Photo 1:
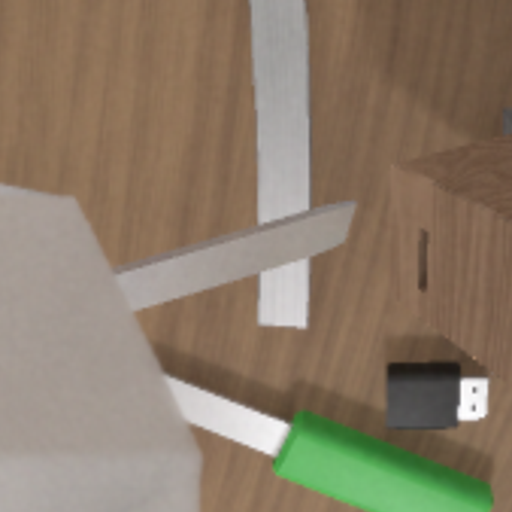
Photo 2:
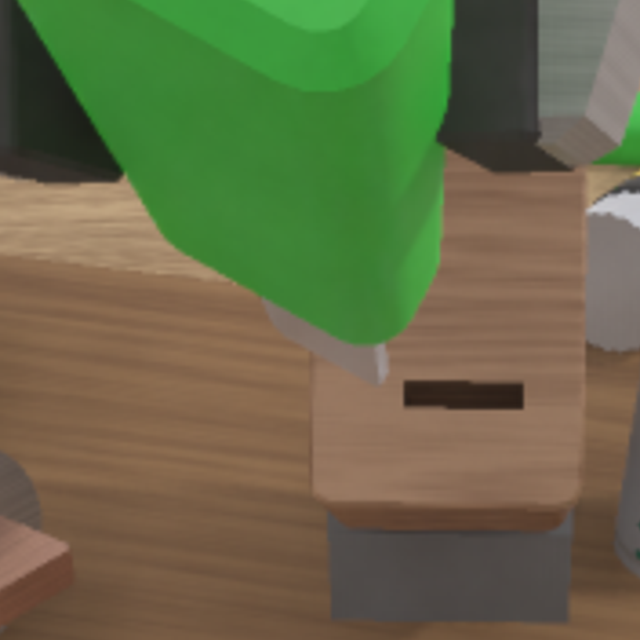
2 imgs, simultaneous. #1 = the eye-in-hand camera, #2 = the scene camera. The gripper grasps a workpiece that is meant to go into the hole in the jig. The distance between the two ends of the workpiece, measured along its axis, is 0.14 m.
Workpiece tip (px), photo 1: (349, 221)
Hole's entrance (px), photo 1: (422, 260)
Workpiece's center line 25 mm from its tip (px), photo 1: (248, 252)
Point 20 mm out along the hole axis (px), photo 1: (352, 282)
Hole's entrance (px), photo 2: (463, 395)
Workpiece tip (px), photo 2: (334, 359)
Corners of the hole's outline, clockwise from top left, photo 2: (403, 380), (523, 382), (522, 409), (403, 408)
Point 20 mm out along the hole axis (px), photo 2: (462, 371)
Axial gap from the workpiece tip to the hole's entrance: 21 mm
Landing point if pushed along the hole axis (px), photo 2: (346, 385)
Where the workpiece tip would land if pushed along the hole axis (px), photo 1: (426, 200)

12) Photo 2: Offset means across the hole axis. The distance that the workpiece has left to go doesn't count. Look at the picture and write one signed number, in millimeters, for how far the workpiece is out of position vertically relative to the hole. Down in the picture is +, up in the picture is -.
-1 mm

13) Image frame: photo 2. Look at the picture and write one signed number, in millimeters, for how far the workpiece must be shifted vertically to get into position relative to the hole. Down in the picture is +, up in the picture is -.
+1 mm

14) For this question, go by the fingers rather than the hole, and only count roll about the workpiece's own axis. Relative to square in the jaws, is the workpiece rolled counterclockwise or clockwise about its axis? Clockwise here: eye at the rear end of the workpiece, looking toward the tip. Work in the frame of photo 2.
Clockwise

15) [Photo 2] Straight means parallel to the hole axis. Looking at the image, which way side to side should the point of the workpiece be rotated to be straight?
Right

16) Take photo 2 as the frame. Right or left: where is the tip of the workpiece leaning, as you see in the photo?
left

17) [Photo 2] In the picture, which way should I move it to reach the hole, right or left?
right

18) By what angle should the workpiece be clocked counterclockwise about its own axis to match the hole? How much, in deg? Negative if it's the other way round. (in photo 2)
+28

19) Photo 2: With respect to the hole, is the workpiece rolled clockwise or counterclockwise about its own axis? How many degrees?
28 deg clockwise
